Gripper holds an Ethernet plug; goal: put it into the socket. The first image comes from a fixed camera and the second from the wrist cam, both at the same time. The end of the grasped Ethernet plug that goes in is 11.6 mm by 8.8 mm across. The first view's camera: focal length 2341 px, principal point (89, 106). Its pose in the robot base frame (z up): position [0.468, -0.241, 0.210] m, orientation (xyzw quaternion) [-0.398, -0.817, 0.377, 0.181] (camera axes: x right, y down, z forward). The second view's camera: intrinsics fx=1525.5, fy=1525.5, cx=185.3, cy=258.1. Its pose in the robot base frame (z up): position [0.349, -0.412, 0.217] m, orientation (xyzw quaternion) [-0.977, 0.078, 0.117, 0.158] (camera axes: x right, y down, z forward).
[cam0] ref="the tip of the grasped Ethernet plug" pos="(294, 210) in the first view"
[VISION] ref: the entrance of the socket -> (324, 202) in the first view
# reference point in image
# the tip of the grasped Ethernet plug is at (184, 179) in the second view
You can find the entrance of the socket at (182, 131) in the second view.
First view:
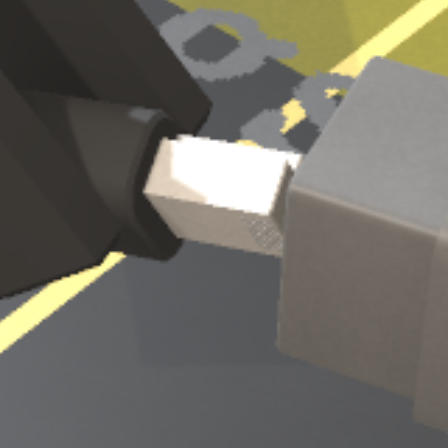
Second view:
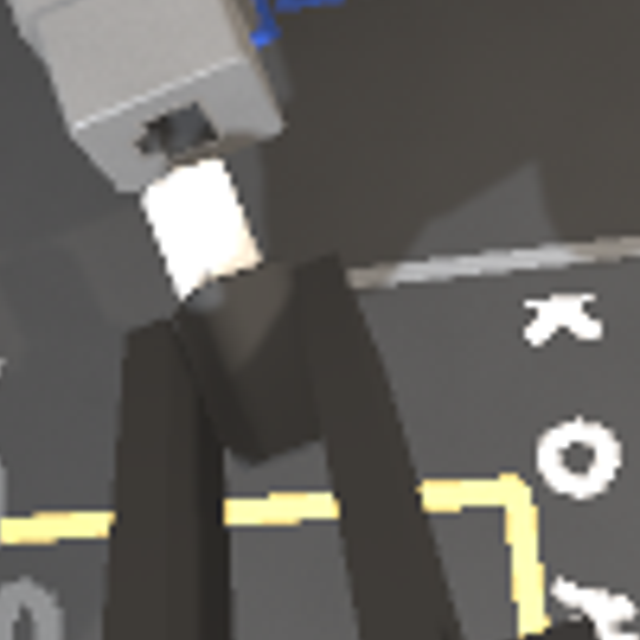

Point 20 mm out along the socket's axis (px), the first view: (151, 145)
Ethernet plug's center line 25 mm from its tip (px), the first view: (87, 174)
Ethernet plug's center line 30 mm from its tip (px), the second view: (270, 396)
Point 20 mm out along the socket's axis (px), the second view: (231, 270)
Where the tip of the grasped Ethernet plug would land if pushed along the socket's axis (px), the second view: (175, 151)
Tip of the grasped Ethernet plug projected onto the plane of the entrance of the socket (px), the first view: (330, 222)
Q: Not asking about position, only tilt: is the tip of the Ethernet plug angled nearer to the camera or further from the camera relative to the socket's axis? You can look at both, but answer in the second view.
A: Nearer
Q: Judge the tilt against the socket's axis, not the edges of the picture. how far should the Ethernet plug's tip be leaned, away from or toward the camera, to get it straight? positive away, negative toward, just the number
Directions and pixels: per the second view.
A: +10°
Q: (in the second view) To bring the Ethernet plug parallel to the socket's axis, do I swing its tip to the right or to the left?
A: Right
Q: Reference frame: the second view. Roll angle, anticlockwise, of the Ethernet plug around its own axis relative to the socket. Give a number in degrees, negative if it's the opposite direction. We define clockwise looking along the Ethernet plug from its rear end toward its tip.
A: -26
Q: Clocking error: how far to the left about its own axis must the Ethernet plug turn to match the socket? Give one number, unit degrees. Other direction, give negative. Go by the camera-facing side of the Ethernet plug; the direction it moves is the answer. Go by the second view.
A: 26
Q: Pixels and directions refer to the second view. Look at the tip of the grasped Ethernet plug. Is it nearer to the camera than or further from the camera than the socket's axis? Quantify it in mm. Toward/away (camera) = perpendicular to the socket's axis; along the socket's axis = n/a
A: Further, 5.1 mm
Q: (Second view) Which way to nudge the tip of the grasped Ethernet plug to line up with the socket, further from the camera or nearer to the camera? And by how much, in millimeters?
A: Nearer, 5.1 mm
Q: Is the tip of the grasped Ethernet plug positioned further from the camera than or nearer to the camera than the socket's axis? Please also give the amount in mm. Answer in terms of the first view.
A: Further, 5.1 mm
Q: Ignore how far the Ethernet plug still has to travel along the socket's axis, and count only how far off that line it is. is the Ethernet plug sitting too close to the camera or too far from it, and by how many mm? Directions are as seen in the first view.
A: too far from the camera, 5.1 mm
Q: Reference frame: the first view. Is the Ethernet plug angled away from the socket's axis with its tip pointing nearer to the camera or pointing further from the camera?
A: Nearer
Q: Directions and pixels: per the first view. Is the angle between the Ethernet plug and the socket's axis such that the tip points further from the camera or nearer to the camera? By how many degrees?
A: Nearer, 7°
